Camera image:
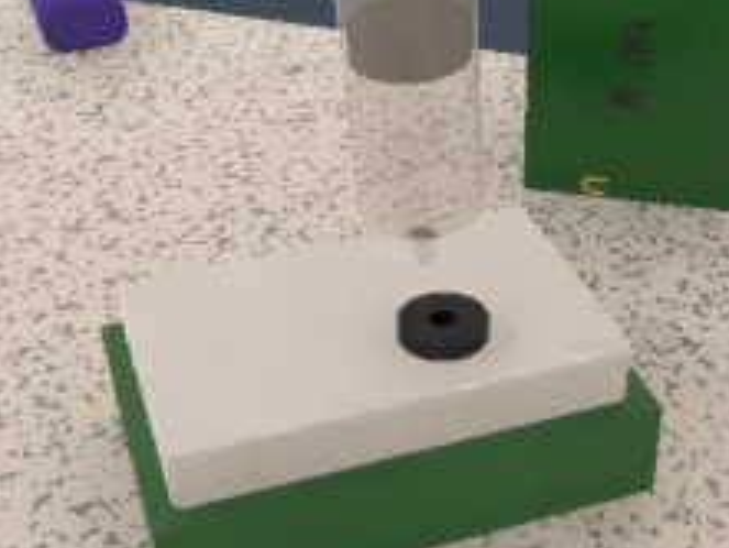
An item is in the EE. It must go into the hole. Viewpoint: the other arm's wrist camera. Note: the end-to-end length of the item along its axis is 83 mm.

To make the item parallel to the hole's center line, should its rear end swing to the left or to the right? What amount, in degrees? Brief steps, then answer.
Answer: Tip at (424, 260)
30 mm back along its center line: (414, 108)
If it were straight, that would be at (420, 107)
The difference has a component of 6.6 px to the left
At about 6.1 px/mm, that's 6.6 / 6.1 = 1.1 mm
Its rear end leans asin(1.1 / 30) = 2° that way, so its tip points to the right
Final answer: 2° right
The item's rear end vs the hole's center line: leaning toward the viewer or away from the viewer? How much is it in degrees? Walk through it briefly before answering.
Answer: Tip at (424, 260)
30 mm back along its center line: (414, 108)
If it were straight, that would be at (420, 107)
The difference has a component of 0.9 px toward the viewer
At about 2.8 px/mm, that's 0.9 / 2.8 = 0.3 mm
Its rear end leans asin(0.3 / 30) = 1° that way, so its tip points away from the viewer
Final answer: 1° toward
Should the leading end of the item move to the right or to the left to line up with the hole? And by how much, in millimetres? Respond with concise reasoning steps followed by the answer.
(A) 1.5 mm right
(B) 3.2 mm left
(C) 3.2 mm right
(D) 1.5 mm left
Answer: Tip at (424, 260), hole at (443, 318)
Gap along the axis ≈ 12.8 mm
Pushed straight in, it lands at (425, 318)
Its miss has a component of 17.2 px to the left
Scale that way ≈ 5.42 px/mm
Offset = 17.2 / 5.42 = 3.2 mm
Final answer: C
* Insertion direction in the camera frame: [0.02, 0.78, 0.62]
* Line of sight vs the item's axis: 56°
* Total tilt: 2°
